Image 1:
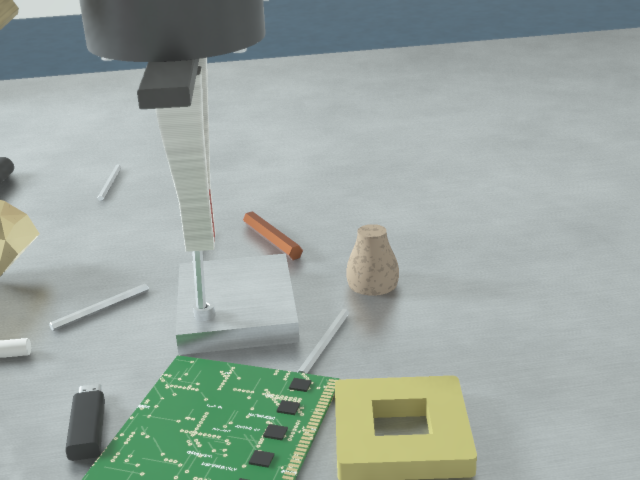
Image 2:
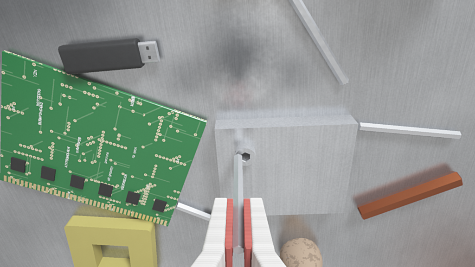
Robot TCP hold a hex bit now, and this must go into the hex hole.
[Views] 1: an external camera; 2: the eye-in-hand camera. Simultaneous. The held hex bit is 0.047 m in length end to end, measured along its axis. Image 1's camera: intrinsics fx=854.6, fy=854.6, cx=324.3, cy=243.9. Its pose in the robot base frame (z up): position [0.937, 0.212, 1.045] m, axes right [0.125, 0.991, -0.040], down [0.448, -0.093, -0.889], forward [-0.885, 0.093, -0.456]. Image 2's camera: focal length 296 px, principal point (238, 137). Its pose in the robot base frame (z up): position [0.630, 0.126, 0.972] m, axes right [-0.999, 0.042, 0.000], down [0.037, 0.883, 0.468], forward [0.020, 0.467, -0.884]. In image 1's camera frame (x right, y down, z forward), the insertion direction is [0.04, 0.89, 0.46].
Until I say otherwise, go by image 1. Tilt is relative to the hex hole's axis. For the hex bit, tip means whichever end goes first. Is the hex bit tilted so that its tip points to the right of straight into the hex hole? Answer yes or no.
no
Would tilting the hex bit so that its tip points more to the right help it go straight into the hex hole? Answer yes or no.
yes
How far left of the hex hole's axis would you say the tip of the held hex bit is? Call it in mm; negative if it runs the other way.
1
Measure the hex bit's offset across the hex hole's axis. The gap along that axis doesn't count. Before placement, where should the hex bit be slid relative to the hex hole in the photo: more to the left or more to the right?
It should be slid more to the right.
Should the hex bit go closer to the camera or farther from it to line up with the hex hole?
Farther
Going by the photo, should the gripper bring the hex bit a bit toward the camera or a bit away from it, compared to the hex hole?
A bit away from the camera, 3 mm.
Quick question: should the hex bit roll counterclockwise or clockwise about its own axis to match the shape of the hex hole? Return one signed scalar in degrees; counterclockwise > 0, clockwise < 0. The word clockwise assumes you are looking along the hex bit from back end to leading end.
2.4
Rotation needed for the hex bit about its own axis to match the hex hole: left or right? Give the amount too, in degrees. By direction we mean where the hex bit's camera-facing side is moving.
2.4 degrees right
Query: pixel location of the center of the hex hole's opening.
(203, 305)
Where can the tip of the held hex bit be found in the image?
(201, 307)
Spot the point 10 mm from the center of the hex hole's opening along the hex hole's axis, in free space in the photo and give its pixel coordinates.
(201, 284)
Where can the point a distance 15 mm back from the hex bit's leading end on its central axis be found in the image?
(199, 274)
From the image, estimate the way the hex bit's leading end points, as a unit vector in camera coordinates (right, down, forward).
[-0.01, 0.89, 0.45]
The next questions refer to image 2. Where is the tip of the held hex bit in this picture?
(238, 157)
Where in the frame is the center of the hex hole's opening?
(245, 157)
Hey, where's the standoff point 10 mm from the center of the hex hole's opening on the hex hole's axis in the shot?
(245, 170)
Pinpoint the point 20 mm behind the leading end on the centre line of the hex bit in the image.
(238, 188)
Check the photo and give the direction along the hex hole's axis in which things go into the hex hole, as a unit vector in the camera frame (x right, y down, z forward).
[0.00, -0.47, 0.88]
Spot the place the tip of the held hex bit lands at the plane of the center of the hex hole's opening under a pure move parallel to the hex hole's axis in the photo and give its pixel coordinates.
(238, 155)
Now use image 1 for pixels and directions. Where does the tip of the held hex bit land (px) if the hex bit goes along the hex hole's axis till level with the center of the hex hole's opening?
(201, 309)
